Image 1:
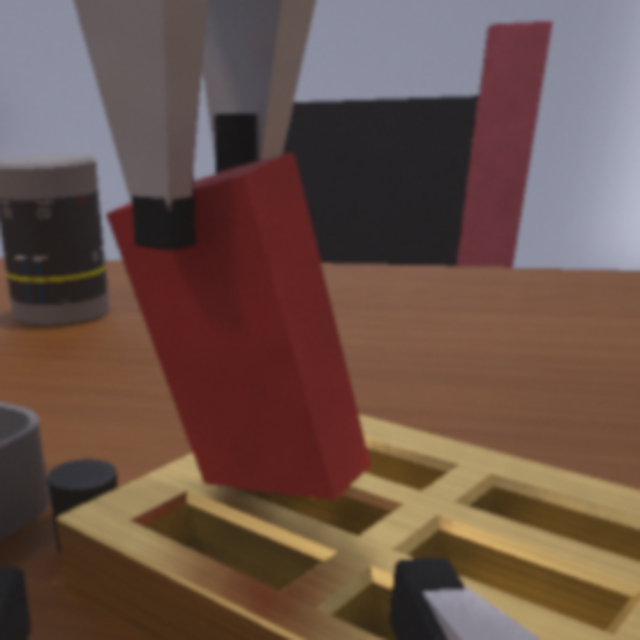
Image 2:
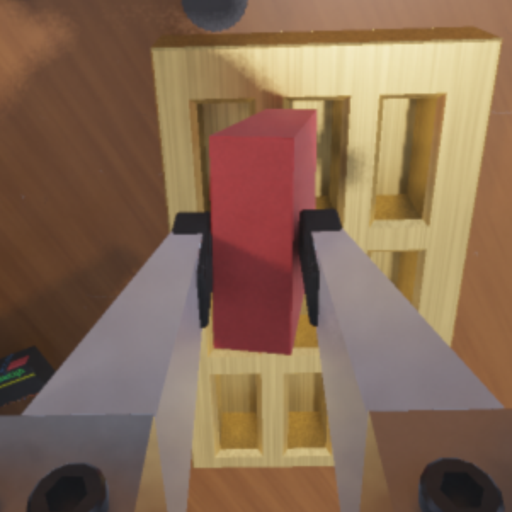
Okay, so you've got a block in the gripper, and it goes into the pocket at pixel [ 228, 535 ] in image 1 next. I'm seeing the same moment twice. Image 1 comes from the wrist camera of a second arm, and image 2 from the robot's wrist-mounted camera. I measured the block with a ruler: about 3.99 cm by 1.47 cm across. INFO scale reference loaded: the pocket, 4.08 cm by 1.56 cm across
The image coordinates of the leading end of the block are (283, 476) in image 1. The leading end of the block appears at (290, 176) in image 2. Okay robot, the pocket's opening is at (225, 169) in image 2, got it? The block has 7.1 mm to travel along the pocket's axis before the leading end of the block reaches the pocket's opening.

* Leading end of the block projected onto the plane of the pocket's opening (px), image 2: (289, 167)
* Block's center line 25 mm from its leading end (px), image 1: (252, 378)

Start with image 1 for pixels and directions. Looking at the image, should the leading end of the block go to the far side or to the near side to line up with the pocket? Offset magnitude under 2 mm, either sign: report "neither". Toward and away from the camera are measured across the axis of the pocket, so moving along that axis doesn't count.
Near side

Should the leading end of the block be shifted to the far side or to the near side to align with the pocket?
Near side
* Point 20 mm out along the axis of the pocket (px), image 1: (227, 454)
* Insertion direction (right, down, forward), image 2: [0.01, -0.42, 0.91]
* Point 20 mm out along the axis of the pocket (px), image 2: (222, 198)

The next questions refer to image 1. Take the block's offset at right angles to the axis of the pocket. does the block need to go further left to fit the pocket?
yes
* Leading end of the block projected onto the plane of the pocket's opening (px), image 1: (282, 502)
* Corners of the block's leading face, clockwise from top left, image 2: (266, 108), (317, 109), (314, 242), (266, 239)

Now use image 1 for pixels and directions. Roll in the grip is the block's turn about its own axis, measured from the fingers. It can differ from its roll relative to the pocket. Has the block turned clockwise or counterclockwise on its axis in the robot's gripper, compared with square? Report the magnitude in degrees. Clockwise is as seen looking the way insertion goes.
1° clockwise

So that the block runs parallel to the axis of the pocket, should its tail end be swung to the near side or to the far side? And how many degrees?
1° to the near side
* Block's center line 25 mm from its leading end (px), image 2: (280, 195)

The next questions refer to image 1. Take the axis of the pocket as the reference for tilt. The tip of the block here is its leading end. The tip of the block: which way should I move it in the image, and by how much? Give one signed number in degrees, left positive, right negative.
17°
